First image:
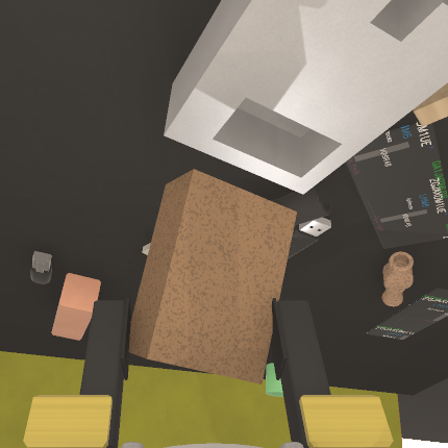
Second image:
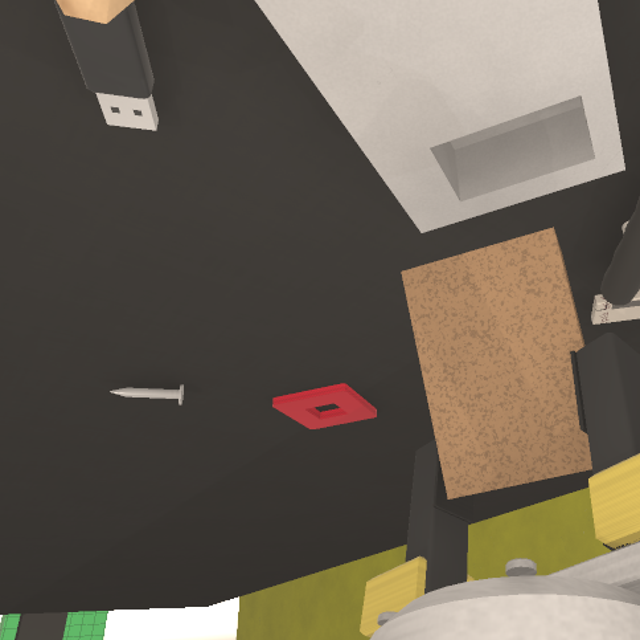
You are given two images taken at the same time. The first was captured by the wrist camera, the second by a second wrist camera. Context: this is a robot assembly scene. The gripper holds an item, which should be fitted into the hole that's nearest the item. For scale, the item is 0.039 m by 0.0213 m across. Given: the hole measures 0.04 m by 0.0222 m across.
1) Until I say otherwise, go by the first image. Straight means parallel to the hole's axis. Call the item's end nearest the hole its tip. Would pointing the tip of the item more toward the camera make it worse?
Yes

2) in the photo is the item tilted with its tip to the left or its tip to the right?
right

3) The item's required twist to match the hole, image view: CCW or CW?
CCW

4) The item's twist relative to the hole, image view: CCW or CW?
CW

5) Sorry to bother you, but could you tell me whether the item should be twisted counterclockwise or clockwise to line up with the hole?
Counterclockwise

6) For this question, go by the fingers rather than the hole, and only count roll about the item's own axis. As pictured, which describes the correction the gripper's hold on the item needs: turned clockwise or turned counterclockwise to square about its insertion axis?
It needs to be turned counterclockwise.

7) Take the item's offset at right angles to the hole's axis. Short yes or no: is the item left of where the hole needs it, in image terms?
Yes

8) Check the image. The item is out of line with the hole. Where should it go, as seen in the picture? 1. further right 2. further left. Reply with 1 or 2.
1

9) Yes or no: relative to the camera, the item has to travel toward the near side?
No
